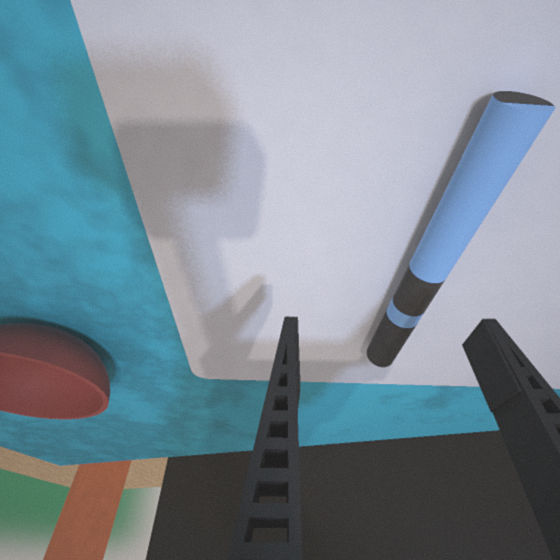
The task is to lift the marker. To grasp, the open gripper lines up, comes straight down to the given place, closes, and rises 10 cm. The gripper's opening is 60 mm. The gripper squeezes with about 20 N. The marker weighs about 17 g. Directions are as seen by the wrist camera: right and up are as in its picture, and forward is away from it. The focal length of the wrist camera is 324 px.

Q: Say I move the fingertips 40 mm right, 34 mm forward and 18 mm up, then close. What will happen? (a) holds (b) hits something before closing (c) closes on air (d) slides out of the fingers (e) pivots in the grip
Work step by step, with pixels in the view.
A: Open fingertips: (381, 277) and (514, 278)
Their height above the table: 7 mm
Way in: clear.
The fingers overlap it by 9 mm from their tips.
Width at the pads: 15 mm
Once gripped, the pads press on it head-on.
Weight: about 17 g
Center of mass: (425, 274), 4 mm horizontally from the middle of where it's gripped
The pads can hold that.
Answer: a
